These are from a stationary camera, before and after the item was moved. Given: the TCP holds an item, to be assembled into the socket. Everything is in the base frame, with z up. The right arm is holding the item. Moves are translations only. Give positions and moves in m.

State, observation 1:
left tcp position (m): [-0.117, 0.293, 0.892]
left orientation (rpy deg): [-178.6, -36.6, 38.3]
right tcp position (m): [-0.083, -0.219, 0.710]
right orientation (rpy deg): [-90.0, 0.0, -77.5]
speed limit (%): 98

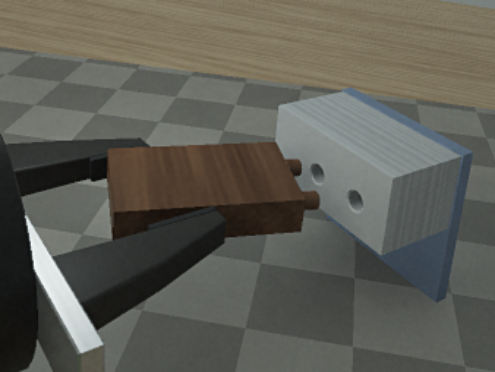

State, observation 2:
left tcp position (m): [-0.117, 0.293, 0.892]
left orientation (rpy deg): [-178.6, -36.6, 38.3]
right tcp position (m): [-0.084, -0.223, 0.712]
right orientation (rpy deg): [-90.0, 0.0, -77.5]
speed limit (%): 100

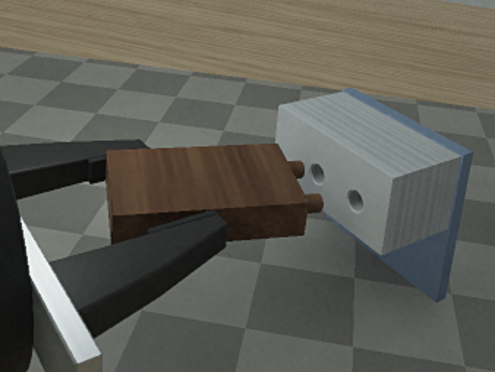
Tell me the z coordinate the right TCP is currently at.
0.712 m
